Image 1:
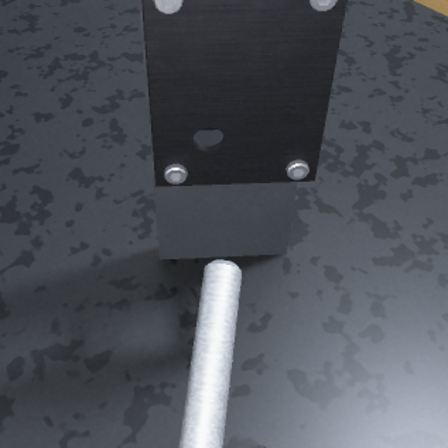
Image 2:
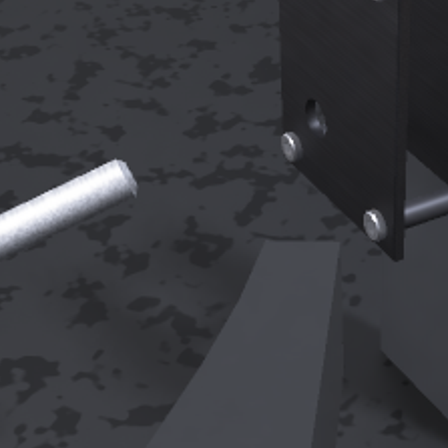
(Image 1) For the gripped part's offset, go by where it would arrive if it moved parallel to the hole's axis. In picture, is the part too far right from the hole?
Yes

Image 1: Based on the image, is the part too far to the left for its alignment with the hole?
No

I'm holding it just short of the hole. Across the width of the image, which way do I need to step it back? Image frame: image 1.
To the left.

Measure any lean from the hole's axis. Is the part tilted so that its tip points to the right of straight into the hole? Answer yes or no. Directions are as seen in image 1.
yes

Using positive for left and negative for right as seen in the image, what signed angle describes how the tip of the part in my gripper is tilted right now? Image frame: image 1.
-12.0°

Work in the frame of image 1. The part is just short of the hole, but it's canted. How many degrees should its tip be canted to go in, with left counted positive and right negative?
+12.0°

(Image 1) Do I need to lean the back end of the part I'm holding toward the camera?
Yes.

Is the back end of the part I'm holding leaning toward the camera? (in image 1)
No.

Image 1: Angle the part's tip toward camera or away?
away
